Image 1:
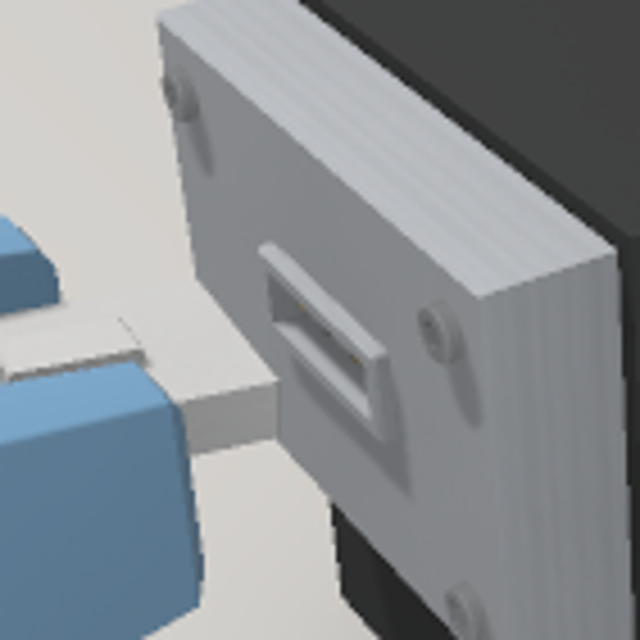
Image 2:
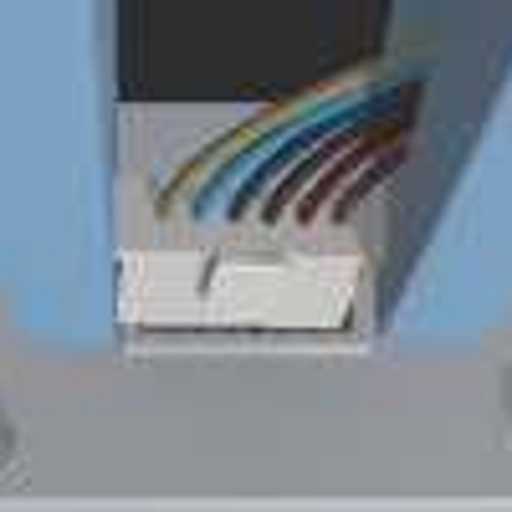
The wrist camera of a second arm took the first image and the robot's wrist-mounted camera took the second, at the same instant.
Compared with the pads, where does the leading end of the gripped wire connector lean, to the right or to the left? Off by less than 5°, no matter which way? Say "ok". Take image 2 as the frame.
ok

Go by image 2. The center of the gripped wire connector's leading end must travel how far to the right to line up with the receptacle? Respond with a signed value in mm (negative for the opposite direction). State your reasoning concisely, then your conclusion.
Leading end at (226, 296), receptacle at (245, 302)
Gap along the axis ≈ 7.2 mm
Pushed straight in, it lands at (222, 330)
Its miss has a component of 19.3 px to the left
Scale that way ≈ 11.8 px/mm
Offset = 19.3 / 11.8 = 1.6 mm
Final answer: 1.6

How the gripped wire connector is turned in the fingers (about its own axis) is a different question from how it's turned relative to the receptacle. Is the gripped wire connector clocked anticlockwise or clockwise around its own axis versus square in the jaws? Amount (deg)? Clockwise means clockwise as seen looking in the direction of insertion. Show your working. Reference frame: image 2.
Across its leading end, its midline runs from (114, 294) to (336, 298)
Square in the fingers, that would run from (114, 294) to (336, 298)
So it's rolled about 0°
Final answer: 0°

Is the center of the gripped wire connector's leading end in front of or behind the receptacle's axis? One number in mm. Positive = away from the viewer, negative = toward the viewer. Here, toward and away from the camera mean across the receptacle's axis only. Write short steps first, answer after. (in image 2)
Image 2: leading end at (226, 296), receptacle at (245, 302)
Image 1: leading end at (240, 354), receptacle at (316, 343)
Let g be the gap along the axis, d the offset away from image 2's camera, and s the offset to the right in image 2
s ≈ -1.6 mm
In image 2 it looks 0.3 mm out along the axis: 0.39 g + 0.92 d + 0.01 s = 0.3
In image 1 it looks 5.9 mm out along the axis: 0.95 g + 0.21 d + 0.25 s = 5.9
Solving: g = 7.2 mm, d = -2.7 mm
Final answer: -2.7

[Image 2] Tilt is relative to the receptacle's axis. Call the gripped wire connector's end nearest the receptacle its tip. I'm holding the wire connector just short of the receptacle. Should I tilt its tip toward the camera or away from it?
Toward the camera.

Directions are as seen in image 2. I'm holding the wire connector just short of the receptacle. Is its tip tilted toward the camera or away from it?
Away from the camera.
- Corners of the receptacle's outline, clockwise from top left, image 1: (265, 269), (364, 366), (370, 421), (272, 322)
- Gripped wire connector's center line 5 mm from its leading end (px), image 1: (179, 367)
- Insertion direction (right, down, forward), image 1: [0.84, -0.32, 0.44]
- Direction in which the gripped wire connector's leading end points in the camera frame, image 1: [0.87, -0.21, 0.45]
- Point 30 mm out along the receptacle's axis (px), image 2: (265, 131)
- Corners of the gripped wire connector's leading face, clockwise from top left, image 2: (115, 263), (336, 268), (336, 328), (114, 324)
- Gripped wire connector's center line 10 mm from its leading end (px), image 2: (239, 256)
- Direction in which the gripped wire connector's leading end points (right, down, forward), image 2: [-0.06, 0.09, 0.99]
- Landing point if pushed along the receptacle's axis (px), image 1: (323, 327)

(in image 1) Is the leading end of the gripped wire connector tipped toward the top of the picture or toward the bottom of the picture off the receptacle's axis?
Down
